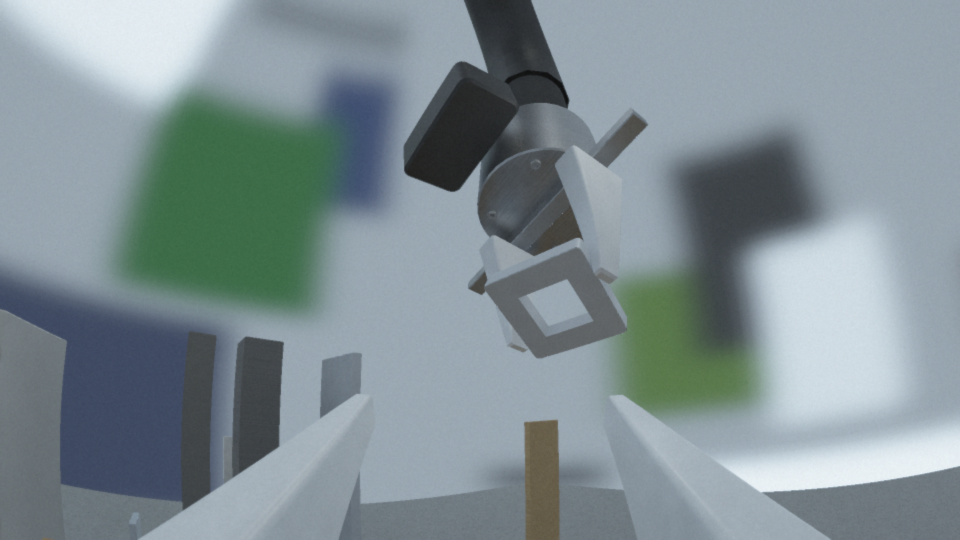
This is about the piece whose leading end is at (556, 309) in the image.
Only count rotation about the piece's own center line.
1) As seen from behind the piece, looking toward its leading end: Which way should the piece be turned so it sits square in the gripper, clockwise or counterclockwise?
clockwise
